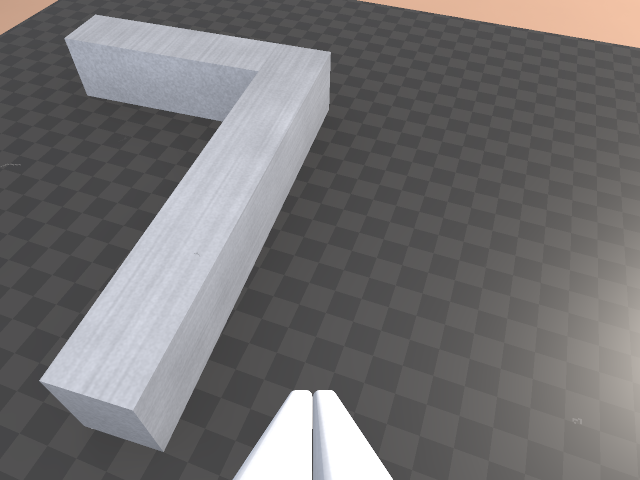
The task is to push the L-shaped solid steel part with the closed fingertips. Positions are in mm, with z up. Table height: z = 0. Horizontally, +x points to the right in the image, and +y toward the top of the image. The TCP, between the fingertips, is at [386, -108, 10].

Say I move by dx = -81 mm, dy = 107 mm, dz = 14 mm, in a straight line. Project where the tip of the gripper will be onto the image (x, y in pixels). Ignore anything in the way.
[95, 104]

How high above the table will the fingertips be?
24 mm

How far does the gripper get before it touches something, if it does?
About 36 mm

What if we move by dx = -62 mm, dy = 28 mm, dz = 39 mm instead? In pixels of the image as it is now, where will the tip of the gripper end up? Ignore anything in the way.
[37, 211]

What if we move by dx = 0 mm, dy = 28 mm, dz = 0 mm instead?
[313, 308]

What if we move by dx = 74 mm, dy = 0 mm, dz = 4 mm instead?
[620, 401]

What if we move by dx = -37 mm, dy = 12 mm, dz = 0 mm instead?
[170, 360]
